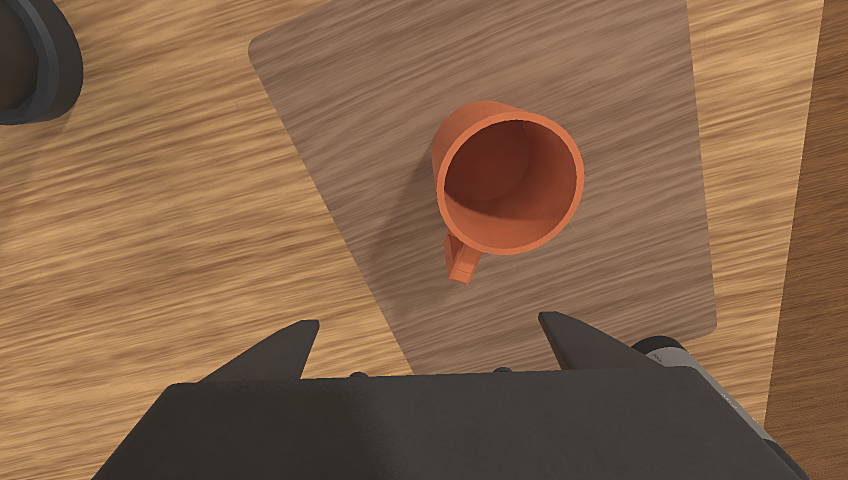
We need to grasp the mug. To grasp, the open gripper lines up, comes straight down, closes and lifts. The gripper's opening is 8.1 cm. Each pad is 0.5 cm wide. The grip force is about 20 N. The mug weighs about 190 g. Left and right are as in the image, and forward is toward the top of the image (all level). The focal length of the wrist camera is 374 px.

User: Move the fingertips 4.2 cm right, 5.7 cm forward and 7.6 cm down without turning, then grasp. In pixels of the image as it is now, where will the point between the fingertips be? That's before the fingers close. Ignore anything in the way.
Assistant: (510, 134)

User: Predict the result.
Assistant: It slips out as the fingers close.
